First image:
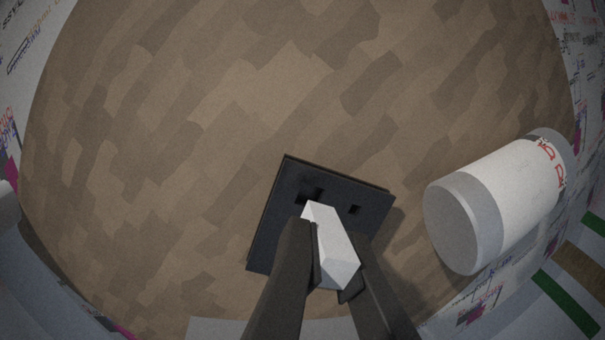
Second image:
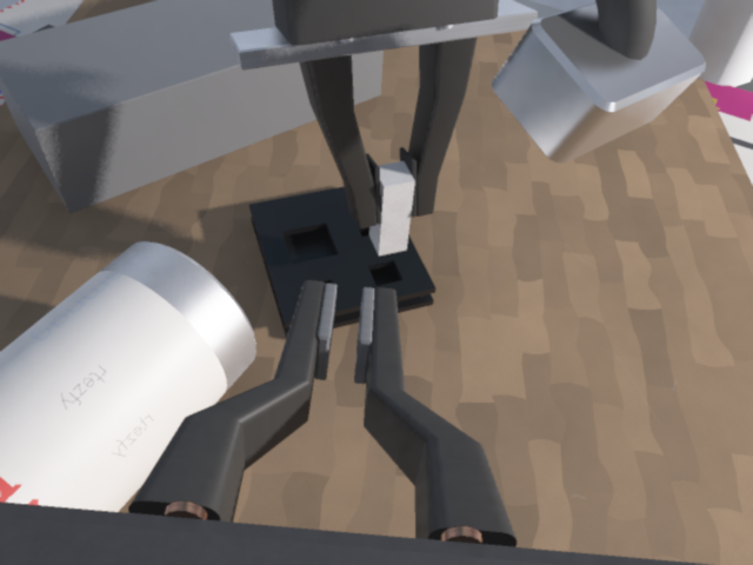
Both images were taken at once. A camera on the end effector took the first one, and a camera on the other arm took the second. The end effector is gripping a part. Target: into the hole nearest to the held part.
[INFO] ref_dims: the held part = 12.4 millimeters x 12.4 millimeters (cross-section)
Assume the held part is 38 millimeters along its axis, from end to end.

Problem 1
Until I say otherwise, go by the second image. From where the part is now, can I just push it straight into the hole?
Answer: Yes. It's lined up and straight, so slide it straight in.
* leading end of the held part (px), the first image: (315,215)
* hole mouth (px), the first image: (309,196)
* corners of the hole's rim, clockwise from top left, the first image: (302,182), (325,189), (315,209), (293,203)
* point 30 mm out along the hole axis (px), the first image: (320,228)
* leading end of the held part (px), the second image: (387,242)
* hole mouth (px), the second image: (385,272)
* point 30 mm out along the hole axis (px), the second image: (389,224)
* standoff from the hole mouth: 19.5 mm
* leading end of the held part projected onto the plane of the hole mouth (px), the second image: (385,272)
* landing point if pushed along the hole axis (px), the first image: (309,196)
